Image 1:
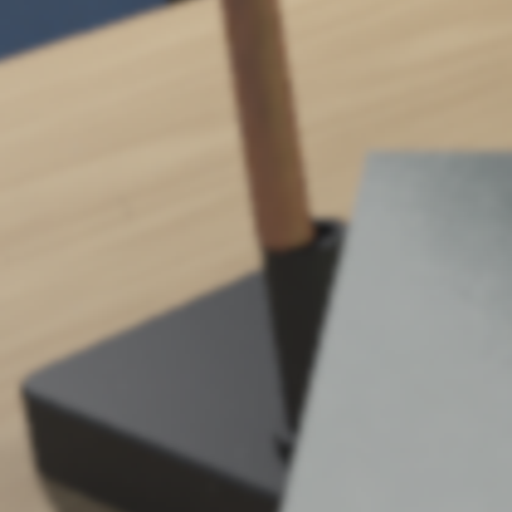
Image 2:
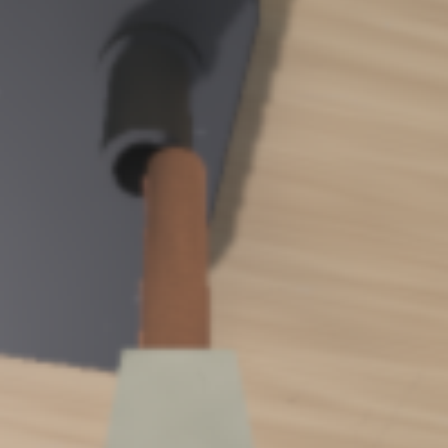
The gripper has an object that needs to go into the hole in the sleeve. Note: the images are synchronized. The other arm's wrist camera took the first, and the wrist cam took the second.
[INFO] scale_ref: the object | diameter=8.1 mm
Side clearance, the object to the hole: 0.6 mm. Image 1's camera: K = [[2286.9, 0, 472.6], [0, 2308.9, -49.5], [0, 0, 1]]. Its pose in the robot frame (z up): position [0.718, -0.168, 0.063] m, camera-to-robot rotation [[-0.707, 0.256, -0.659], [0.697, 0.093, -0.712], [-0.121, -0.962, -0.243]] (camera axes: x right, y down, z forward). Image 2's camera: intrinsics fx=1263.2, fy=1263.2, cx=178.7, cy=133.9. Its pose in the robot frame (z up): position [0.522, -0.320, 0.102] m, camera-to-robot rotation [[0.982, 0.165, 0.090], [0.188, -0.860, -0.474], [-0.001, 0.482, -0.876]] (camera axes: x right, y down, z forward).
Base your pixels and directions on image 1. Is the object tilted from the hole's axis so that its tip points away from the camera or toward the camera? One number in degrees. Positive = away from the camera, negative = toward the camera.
0

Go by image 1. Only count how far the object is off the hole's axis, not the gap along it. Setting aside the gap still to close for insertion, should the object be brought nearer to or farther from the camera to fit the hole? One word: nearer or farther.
farther

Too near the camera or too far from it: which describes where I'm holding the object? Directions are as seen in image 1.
Too near the camera.
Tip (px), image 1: (285, 237)
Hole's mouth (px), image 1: (304, 233)
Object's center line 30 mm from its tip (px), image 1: (253, 28)
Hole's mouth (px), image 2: (145, 170)
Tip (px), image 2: (176, 173)
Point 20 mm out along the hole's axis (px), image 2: (141, 251)
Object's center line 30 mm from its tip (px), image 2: (175, 303)
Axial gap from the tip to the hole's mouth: 1 mm
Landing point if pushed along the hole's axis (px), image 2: (176, 168)
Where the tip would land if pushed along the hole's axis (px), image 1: (286, 245)
